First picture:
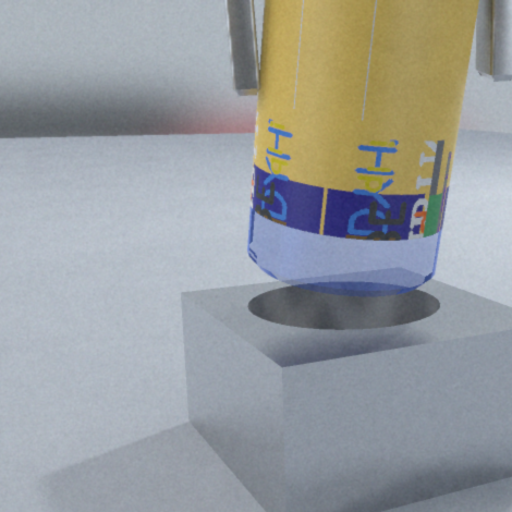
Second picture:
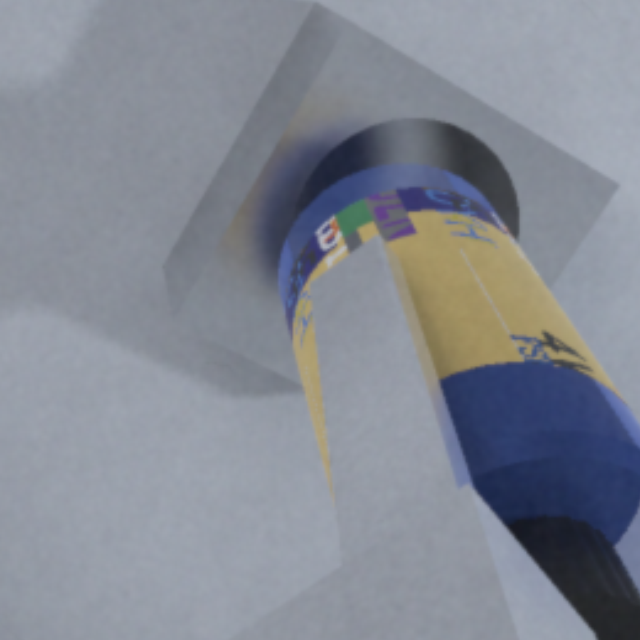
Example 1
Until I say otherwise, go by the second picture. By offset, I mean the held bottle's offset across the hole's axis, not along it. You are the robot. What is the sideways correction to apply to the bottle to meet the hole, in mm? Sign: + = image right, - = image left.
+5.1 mm
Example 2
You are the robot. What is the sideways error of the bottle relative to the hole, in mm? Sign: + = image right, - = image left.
-5.1 mm
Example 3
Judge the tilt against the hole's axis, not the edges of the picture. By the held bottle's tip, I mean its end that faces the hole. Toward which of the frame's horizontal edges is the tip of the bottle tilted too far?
Toward the top edge
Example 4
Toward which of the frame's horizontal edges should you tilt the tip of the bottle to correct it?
Toward the bottom edge
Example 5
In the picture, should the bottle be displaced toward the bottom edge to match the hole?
No
